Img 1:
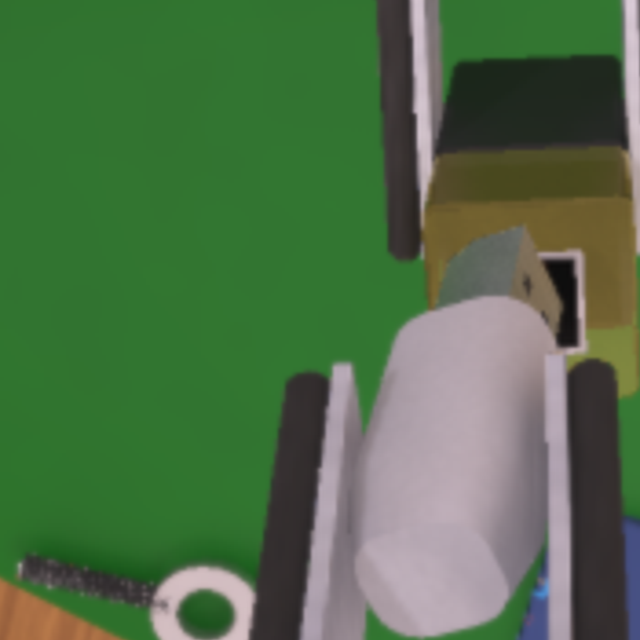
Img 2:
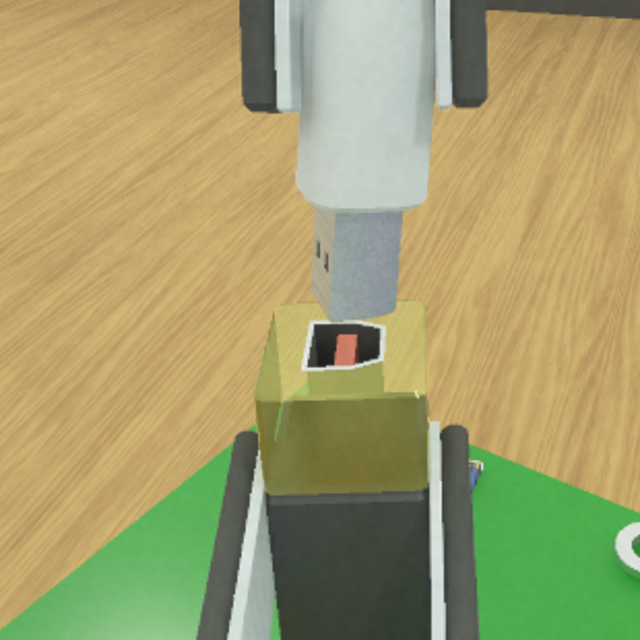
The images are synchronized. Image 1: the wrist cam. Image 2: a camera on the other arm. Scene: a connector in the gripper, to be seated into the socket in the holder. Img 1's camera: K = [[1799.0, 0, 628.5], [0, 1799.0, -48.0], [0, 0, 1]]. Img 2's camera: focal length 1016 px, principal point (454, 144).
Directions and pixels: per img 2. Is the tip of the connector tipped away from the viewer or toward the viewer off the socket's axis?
Toward
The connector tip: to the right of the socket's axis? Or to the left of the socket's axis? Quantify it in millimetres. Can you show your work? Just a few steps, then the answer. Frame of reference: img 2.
Tip at (354, 304), socket at (345, 344)
Gap along the axis ≈ 9.8 mm
Pushed straight in, it lands at (358, 382)
Its miss has a component of 10.9 px to the right
Scale that way ≈ 9.05 px/mm
Offset = 10.9 / 9.05 = 1.2 mm
Final answer: 1.2 mm right
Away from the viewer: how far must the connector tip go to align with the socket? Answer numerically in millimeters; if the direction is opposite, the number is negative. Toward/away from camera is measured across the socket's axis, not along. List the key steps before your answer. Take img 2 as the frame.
Img 2: tip at (354, 304), socket at (345, 344)
Img 1: tip at (502, 275), socket at (532, 304)
Let g be the gap along the axis, d the offset away from img 2's camera, and s the offset to the right in img 2
s ≈ 1.2 mm
In img 2 it looks 4.0 mm out along the axis: 0.83 g + 0.56 d = 4.0
In img 1 it looks -2.2 mm out along the axis: 0.43 g + 0.89 d + 0.17 s = -2.2
Solving: g = 9.9 mm, d = -7.5 mm
Final answer: 7.5
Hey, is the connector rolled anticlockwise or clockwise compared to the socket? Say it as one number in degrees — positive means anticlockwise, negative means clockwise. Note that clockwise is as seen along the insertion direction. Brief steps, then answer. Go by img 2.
Across its tip, its midline runs from (319, 307) to (387, 302)
Matched to the socket, that would run from (318, 302) to (389, 306)
So it's rolled about 19° anticlockwise
Final answer: 19
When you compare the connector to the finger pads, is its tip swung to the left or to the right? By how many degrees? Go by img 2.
6° left
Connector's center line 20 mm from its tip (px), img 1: (466, 429)
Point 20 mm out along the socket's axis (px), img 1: (527, 416)
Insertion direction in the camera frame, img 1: [-0.03, -0.24, 0.97]
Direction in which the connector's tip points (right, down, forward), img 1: [0.06, -0.38, 0.92]
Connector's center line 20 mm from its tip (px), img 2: (365, 118)
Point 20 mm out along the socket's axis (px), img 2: (334, 186)
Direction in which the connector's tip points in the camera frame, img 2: [-0.08, 0.96, 0.25]
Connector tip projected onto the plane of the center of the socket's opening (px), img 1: (506, 228)
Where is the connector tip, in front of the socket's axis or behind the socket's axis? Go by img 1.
In front
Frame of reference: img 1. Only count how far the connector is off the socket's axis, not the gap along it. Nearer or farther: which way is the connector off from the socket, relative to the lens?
Nearer
